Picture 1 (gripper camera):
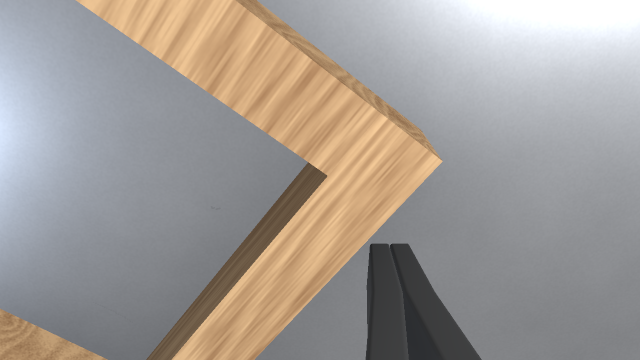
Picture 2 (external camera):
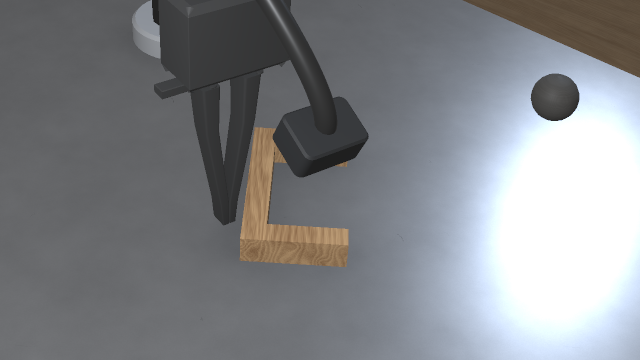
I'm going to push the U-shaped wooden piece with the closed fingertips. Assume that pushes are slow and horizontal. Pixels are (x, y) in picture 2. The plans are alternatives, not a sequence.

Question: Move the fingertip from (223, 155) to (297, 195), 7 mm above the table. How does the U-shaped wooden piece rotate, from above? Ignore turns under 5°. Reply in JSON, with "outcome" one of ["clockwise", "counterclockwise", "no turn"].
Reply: {"outcome": "clockwise"}

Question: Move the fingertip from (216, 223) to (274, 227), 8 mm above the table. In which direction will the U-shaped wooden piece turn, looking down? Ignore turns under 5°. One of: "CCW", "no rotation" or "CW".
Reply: CCW

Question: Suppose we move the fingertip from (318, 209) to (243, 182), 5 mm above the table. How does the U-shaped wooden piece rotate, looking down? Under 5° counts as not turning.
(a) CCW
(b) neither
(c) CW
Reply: b

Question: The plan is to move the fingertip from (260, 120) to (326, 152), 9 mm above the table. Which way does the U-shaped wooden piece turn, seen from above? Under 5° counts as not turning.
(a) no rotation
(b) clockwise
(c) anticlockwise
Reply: b

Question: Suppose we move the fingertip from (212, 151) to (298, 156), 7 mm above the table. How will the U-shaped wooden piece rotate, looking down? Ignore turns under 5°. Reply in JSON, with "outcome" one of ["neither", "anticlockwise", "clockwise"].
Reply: {"outcome": "clockwise"}

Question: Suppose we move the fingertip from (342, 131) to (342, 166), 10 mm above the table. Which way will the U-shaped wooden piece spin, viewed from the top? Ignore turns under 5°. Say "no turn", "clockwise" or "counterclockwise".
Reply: clockwise
